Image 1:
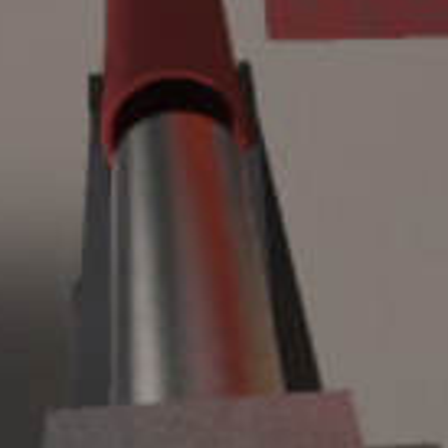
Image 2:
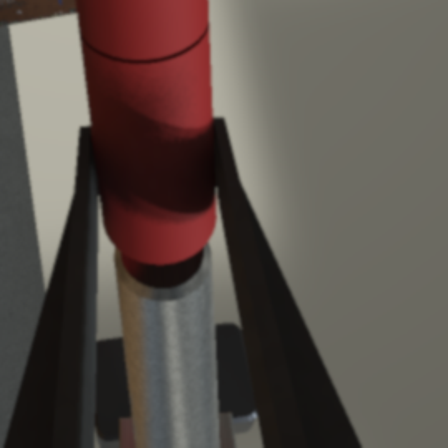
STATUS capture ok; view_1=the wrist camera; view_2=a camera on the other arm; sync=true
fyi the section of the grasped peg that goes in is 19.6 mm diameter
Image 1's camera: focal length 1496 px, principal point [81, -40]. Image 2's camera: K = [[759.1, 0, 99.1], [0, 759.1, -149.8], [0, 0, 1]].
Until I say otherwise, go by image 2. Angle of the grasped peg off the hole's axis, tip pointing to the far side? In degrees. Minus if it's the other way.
0

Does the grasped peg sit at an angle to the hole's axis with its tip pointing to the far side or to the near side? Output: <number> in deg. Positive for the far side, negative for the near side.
0

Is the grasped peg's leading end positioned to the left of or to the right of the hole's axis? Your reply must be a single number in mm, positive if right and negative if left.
0.0

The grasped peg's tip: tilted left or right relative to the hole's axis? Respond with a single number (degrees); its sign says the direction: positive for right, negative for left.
0

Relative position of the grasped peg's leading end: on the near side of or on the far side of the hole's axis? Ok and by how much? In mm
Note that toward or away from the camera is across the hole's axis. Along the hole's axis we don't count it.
near side, 1.5 mm

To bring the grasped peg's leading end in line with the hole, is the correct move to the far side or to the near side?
far side
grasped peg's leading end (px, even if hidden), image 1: [177, 168]
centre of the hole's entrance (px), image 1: [174, 136]
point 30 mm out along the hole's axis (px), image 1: [182, 230]
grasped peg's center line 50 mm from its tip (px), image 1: [193, 358]
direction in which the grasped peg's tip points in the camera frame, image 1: [0.02, -0.31, 0.95]
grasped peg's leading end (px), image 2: [162, 250]
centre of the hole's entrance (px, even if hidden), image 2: [159, 214]
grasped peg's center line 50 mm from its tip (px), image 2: [174, 405]
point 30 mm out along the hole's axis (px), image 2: [167, 315]
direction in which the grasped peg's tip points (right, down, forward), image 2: [-0.09, -0.91, -0.40]
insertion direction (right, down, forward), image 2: [-0.09, -0.91, -0.40]
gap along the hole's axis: 8.2 mm
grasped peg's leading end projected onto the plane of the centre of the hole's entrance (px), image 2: [159, 220]
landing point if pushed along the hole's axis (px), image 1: [175, 144]
